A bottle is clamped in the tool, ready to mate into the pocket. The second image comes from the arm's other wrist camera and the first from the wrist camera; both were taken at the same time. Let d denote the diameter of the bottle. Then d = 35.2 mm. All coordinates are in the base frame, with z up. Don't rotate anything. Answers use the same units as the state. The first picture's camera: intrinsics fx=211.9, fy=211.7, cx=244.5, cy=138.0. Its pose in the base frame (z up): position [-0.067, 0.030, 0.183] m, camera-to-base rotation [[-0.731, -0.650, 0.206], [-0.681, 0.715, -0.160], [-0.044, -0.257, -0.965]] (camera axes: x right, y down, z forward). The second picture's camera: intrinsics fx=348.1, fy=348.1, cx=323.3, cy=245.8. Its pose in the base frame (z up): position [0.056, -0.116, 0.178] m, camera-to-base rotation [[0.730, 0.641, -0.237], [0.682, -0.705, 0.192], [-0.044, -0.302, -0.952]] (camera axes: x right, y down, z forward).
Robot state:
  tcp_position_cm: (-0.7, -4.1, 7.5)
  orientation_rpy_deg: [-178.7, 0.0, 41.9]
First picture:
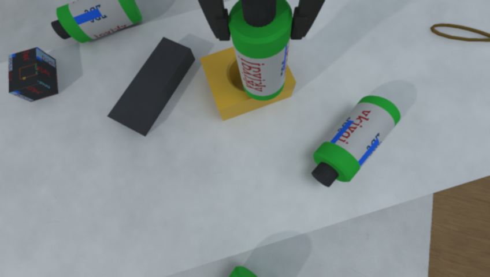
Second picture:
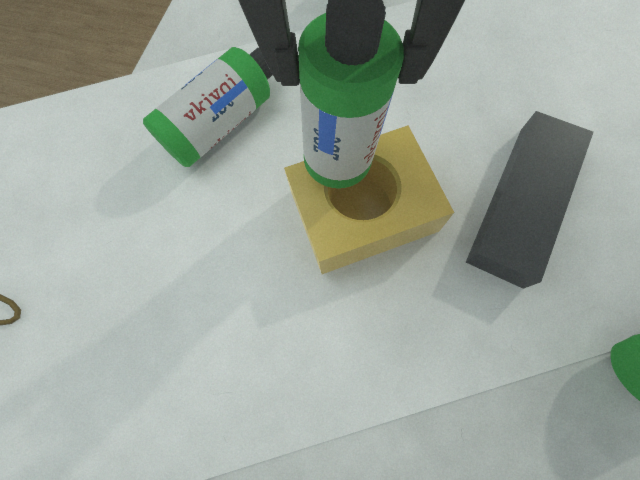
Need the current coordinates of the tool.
(-0.7, -4.1, 7.5)
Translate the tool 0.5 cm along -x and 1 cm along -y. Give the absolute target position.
(-1.2, -5.1, 7.5)
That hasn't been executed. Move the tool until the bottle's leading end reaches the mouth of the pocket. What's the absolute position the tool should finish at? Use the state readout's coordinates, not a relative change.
(1.2, -4.2, 7.1)
